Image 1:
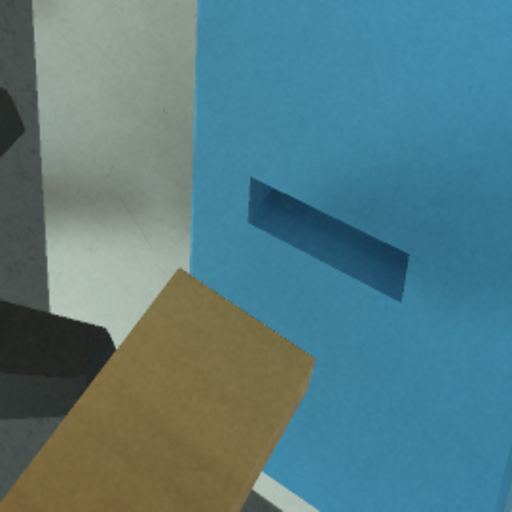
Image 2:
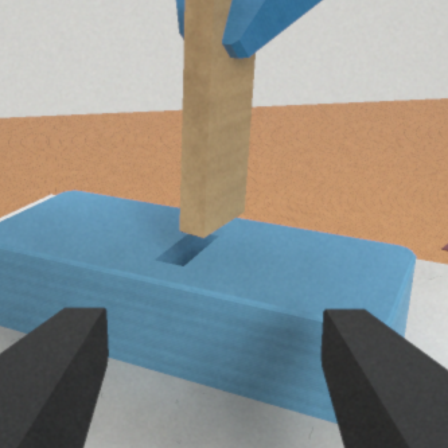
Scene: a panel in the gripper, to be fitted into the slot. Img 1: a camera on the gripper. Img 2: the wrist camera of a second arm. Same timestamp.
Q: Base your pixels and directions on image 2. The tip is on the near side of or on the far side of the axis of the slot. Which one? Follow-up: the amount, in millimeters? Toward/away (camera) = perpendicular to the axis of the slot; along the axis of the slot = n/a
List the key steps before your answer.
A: Image 2: tip at (213, 221), slot at (188, 247)
Image 1: tip at (242, 325), slot at (323, 237)
Let g be the gap along the axis, d the offset away from image 2's camera, and s the offset to the right in image 2
s ≈ 5.6 mm
In image 2 it looks 5.4 mm out along the axis: 0.91 g + 0.41 d - 0.01 s = 5.4
In image 1 it looks 13.5 mm out along the axis: 0.76 g - 0.45 d + 0.47 s = 13.5
Solving: g = 9.6 mm, d = -8.0 mm
So: 8.0 mm to the near side
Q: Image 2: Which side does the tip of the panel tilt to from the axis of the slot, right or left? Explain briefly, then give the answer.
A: Tip at (213, 221)
30 mm back along its center line: (220, 78)
If it were straight, that would be at (214, 77)
The difference has a component of 6.0 px right
At about 5.19 px/mm, that's 6.0 / 5.19 = 1.2 mm
Its back end leans asin(1.2 / 30) = 2° that way, so its tip points left
So: left
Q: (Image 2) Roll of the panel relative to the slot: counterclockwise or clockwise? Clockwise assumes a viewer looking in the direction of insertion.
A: clockwise
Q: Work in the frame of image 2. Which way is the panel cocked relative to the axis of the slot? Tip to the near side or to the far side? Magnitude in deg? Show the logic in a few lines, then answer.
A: If it were straight, the panel would be seen about 68° from end-on
It's seen about 67° from end-on
Its back end leans 68 - 67 = 1° to the near side, so its tip points to the far side
So: 1° to the far side
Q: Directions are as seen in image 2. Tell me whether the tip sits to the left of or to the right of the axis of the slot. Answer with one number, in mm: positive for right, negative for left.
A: 5.6
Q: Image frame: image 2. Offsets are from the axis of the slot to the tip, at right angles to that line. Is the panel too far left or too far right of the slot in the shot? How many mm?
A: Right, 5.6 mm
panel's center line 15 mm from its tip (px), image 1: (172, 431)
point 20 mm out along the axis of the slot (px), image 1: (238, 366)
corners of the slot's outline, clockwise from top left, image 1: (250, 176), (409, 254), (401, 303), (247, 222)
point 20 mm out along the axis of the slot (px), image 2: (187, 163)
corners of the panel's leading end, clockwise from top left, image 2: (179, 231), (221, 206), (244, 212), (204, 238)
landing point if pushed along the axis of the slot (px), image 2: (213, 262)
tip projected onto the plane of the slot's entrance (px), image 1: (279, 270)
